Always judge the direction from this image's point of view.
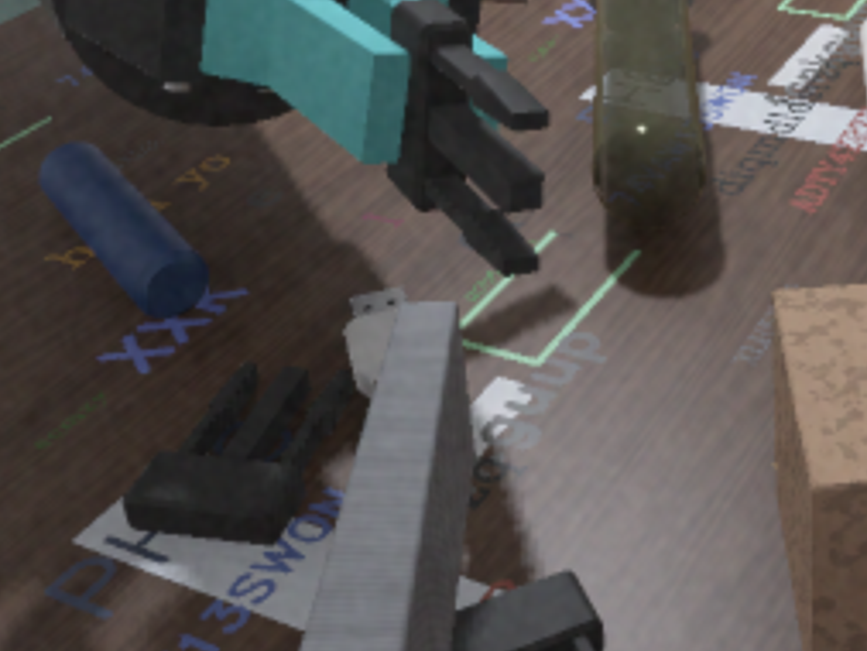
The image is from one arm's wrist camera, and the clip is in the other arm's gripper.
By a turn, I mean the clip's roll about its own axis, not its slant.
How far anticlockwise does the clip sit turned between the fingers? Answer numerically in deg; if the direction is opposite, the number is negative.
6

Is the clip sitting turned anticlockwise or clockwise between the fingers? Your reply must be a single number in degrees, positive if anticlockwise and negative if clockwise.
6
